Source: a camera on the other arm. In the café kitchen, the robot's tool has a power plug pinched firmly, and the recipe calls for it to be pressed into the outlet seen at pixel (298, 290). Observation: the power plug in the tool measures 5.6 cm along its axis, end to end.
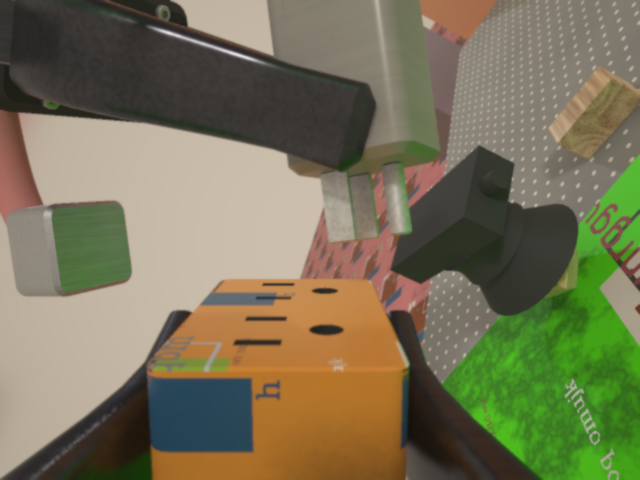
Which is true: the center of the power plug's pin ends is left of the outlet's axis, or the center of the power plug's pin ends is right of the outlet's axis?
right

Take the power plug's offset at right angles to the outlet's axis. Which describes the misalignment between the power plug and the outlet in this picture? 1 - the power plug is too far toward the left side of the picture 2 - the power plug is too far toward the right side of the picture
2

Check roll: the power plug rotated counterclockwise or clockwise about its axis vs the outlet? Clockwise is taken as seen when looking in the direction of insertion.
clockwise

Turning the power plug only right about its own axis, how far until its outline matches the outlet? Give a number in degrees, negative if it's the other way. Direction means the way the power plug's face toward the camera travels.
28

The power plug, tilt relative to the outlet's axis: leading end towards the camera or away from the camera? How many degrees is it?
towards, 9°

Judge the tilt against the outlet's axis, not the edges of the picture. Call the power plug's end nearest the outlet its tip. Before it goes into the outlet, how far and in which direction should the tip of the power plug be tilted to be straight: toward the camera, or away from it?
9° away from the camera

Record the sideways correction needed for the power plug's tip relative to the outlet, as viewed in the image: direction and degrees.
Left, 8°
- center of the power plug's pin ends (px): (376, 238)
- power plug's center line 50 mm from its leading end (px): (347, 17)
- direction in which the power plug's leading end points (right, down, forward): [0.13, 0.99, -0.02]
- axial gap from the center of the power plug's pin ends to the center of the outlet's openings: 12.0 mm
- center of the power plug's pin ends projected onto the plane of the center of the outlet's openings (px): (375, 290)
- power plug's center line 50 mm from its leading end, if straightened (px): (380, 0)
